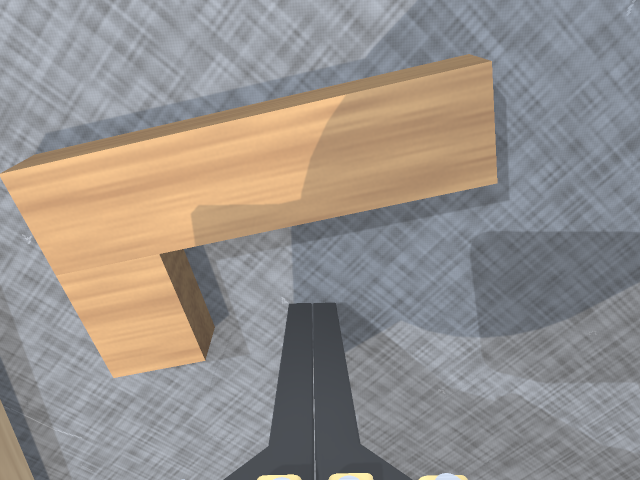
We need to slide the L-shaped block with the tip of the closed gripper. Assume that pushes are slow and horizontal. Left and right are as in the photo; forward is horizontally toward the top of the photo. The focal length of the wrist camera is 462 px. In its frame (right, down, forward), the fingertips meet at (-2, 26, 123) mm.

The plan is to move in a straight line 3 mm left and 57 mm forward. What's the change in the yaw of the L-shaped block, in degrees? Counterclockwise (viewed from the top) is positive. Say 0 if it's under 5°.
31
